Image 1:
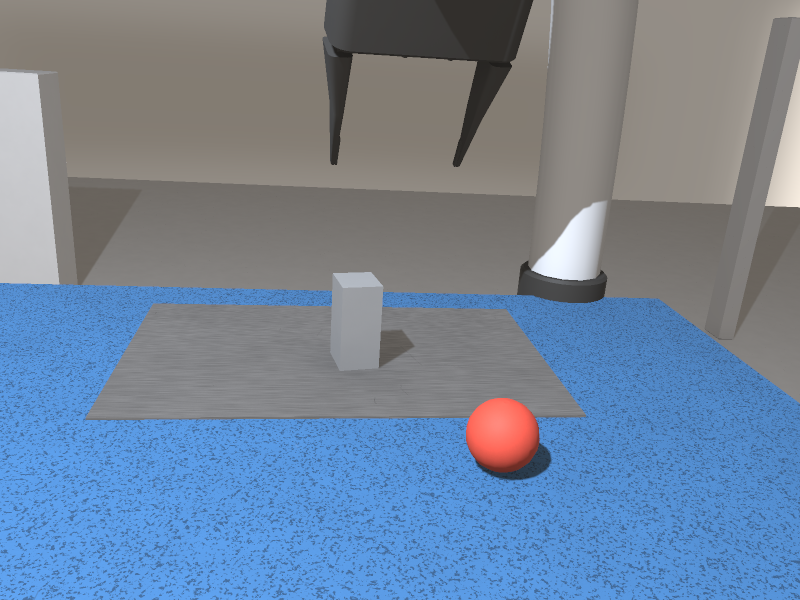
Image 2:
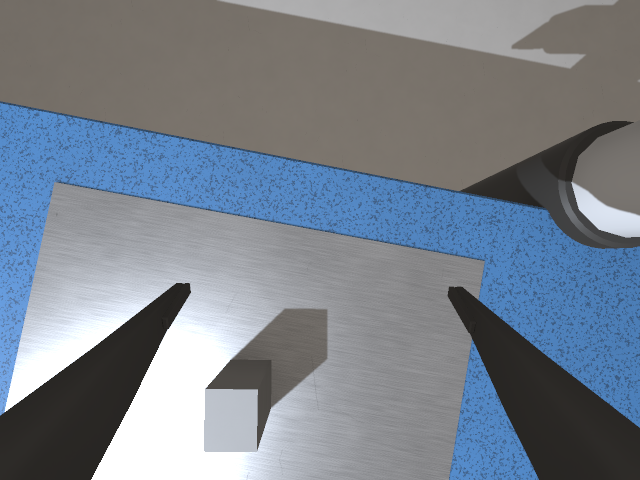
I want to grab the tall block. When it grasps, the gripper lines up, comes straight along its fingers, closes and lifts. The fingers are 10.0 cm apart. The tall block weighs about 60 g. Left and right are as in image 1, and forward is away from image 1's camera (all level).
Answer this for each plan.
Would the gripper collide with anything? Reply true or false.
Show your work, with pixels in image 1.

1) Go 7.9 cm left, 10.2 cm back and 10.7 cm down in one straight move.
Path of the gripper's tip: [396, 164] to [279, 325]
Height above the table: 13.7 cm to 3.0 cm
After 13.5 cm, a finger hits the tall block at [372, 274].
Answer: true
